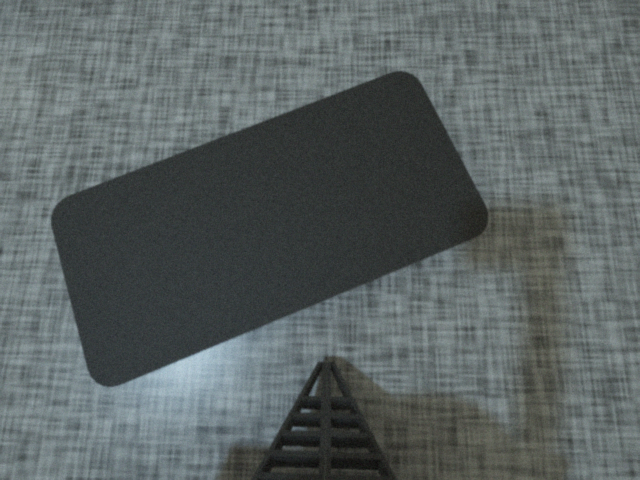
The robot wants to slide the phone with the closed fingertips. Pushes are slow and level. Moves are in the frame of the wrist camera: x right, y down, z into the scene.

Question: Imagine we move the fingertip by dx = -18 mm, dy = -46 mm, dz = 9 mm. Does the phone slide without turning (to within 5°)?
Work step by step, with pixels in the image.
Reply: The push goes from [326, 365] to [280, 244].
In the image, it goes mostly up.
The center of mass is at [268, 219].
The push's line passes through the center of mass.
Pushing up, through the center of mass, slides it with almost no turn.
Answer: Yes
